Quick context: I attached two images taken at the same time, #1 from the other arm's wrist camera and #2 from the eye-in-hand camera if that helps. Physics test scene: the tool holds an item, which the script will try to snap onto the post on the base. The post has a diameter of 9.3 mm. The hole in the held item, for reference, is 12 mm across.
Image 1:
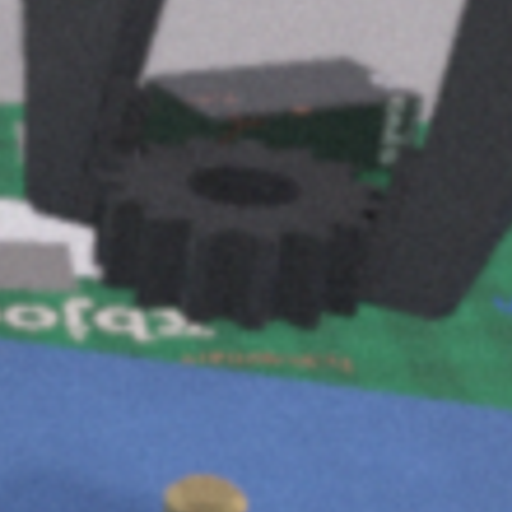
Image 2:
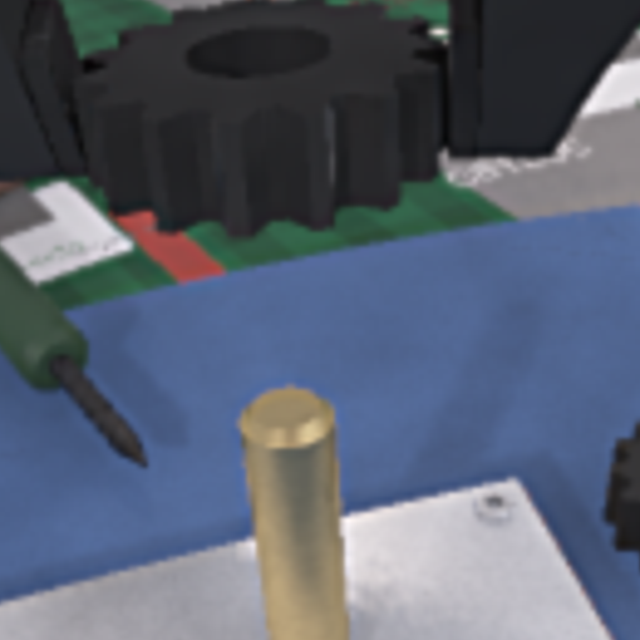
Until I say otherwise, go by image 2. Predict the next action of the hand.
Move the item 1.2 mm closer to the camera. Then push it straight on.
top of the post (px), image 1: (207, 488)
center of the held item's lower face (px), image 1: (231, 273)
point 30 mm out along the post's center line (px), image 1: (242, 239)
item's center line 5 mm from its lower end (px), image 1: (237, 229)
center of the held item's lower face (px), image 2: (267, 154)
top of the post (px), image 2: (286, 407)
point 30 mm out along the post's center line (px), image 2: (260, 123)
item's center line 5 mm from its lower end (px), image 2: (263, 101)
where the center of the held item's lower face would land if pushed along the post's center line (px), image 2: (289, 400)
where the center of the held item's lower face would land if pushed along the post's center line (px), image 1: (200, 492)
